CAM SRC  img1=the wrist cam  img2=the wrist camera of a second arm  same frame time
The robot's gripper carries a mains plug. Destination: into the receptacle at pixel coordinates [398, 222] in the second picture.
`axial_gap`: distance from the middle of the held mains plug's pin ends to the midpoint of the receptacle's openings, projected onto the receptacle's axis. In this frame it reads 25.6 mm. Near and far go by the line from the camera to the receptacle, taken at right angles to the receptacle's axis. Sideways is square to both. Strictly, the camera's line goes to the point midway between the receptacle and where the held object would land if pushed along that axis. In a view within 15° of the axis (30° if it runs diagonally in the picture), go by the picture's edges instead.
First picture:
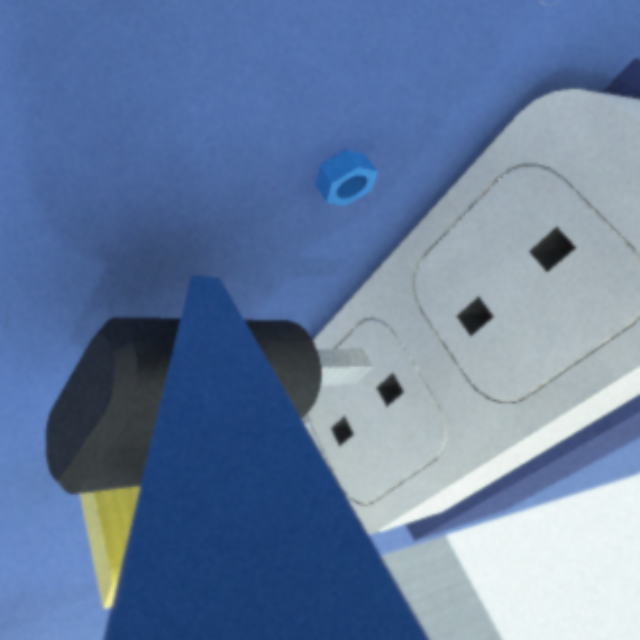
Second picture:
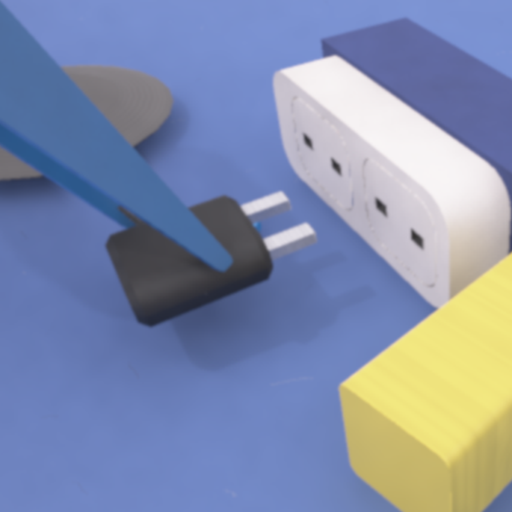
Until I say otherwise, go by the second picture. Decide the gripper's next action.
Swing the mains plug's back end 5° to the near side, pivoting on its tip. Twist it 2° clockwise, as seen from its back end. Move the mains plug 14.0 mm toward the bottom of the picture and 13.8 mm to the near side. Then slide it straight in.
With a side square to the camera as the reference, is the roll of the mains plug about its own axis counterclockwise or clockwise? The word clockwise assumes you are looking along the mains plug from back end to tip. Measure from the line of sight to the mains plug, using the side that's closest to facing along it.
clockwise
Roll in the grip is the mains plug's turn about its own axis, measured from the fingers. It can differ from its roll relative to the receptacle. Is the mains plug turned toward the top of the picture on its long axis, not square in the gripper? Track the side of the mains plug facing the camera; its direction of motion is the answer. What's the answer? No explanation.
no
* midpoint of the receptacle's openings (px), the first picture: (364, 411)
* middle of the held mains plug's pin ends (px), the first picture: (330, 395)
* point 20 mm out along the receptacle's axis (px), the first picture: (302, 423)
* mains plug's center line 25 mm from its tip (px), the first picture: (231, 400)
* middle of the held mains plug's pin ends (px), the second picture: (299, 215)
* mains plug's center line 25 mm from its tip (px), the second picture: (224, 244)
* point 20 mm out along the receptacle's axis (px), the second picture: (345, 244)
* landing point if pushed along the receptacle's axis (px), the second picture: (367, 189)
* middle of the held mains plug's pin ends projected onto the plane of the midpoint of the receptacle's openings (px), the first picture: (416, 380)
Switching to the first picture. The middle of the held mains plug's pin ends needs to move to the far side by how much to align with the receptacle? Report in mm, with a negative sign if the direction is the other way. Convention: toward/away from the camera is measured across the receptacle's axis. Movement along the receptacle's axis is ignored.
+19.1
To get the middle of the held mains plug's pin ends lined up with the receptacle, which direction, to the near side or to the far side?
far side
